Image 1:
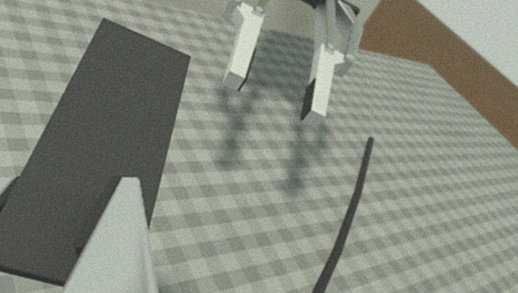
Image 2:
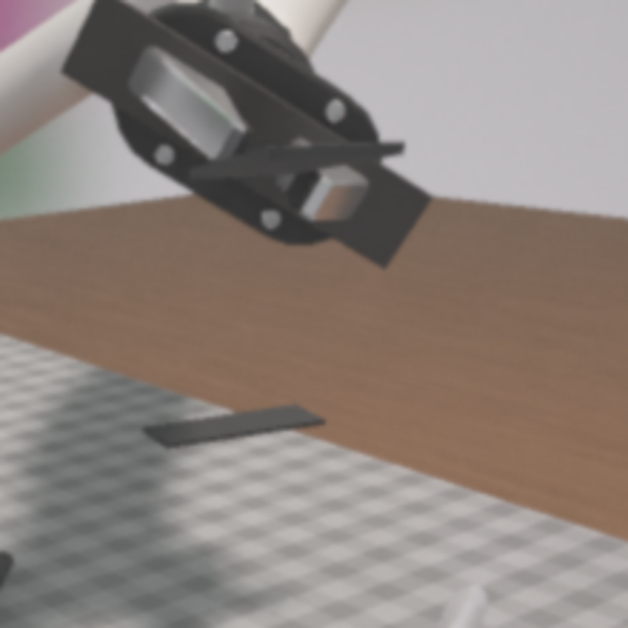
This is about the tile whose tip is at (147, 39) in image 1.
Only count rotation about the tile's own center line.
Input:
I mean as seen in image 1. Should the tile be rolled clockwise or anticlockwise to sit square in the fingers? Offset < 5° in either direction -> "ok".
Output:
anticlockwise
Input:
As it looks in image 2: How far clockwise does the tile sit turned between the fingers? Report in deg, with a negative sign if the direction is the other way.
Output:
-31
